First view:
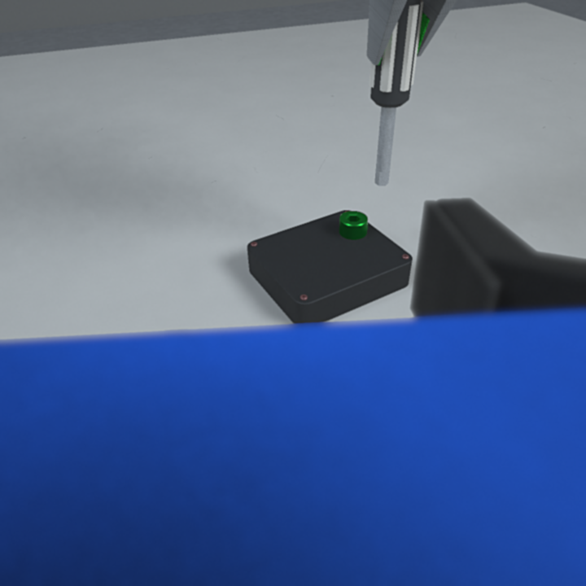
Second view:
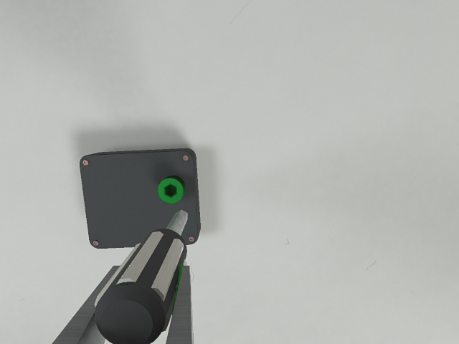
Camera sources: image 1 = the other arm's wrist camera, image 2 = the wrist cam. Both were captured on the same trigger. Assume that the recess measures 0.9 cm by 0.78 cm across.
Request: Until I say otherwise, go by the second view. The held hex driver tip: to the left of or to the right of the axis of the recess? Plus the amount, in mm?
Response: 12.0 mm right
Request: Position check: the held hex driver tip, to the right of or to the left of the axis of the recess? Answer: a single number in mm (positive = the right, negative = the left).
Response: 12.0
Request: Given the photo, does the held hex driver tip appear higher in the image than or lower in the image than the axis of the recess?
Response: lower
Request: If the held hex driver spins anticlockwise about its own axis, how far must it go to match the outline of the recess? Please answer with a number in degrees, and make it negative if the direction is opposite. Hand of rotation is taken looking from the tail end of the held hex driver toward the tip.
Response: 2.7
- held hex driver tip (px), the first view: [381, 183]
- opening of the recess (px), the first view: [353, 217]
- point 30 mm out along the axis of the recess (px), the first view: [356, 176]
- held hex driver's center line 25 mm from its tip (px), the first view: [385, 145]
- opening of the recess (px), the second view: [170, 190]
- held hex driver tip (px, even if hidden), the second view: [181, 215]
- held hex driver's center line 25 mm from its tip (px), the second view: [174, 229]
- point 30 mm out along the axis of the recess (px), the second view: [161, 201]
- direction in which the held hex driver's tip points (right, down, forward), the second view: [0.00, -0.16, 0.99]
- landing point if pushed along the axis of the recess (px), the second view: [187, 204]
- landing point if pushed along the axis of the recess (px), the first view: [377, 220]
